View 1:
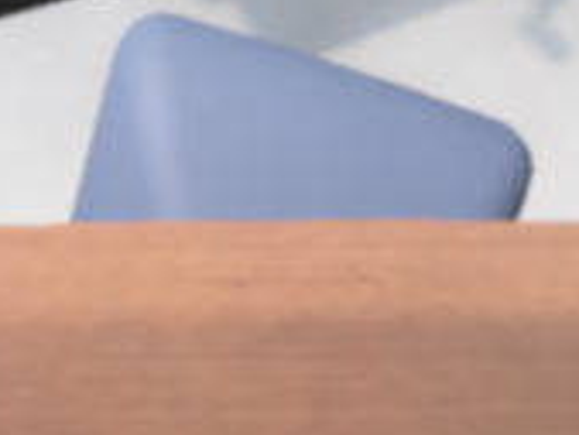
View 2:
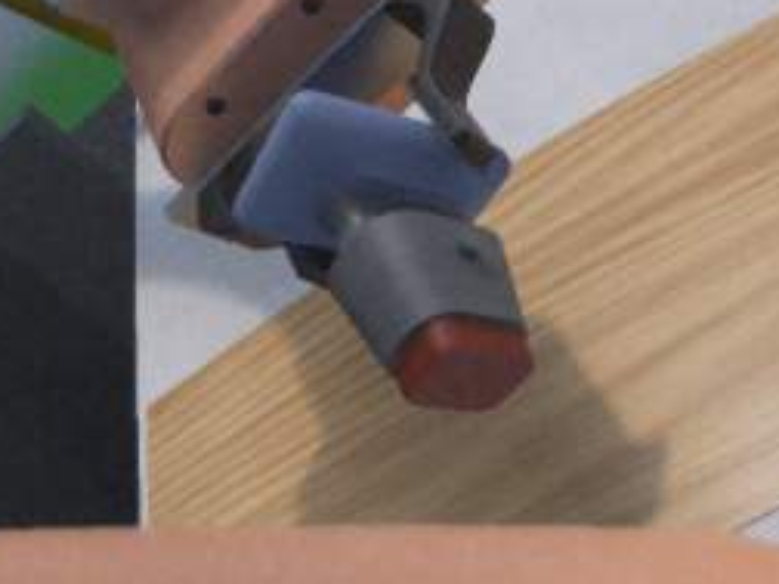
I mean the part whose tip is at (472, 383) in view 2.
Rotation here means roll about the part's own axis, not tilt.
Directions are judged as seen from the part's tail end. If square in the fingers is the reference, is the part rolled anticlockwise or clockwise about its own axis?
Clockwise
